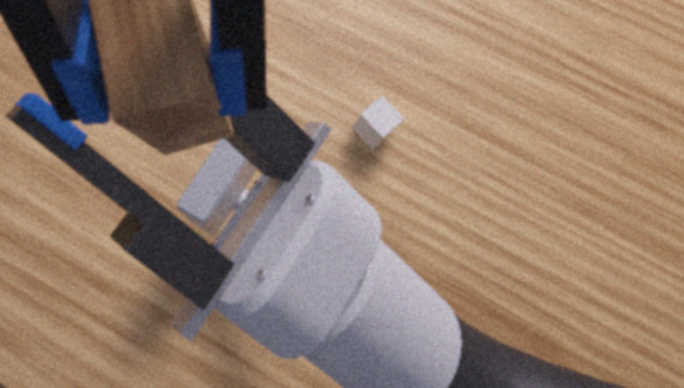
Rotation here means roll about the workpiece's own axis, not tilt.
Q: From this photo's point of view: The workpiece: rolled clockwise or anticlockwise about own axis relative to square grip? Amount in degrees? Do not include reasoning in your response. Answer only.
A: Anticlockwise, 12.0°
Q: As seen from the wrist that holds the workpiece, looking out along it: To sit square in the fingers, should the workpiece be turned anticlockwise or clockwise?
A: Clockwise
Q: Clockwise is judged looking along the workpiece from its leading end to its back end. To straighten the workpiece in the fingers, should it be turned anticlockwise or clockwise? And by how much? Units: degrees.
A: Anticlockwise, 12.0°
